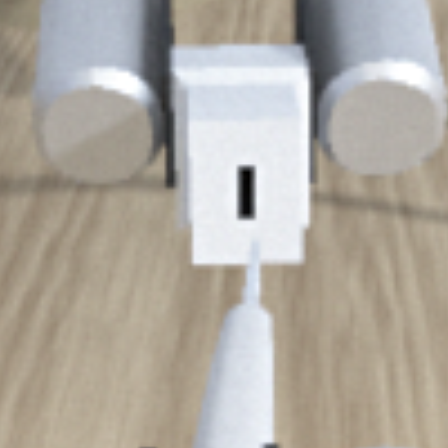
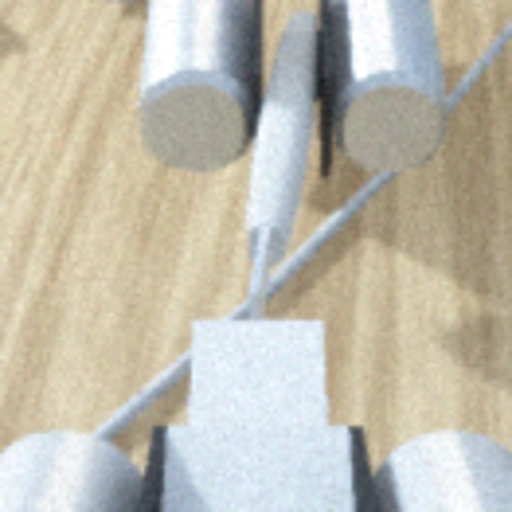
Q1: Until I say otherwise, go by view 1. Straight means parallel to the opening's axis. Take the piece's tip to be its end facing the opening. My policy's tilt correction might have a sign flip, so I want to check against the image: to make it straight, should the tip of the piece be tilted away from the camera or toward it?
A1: The tip should be tilted away from the camera.

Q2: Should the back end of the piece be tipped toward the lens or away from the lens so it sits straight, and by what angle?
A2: Toward the lens, 6°

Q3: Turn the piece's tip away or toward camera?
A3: away

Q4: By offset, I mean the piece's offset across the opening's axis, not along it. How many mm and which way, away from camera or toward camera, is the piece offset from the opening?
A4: 2.4 mm away from the camera.

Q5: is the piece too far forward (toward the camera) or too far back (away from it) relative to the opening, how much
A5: too far back, 2.4 mm

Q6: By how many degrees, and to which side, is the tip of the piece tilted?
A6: 6° to the right

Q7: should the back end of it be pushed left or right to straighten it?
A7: right

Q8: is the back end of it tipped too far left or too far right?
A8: left
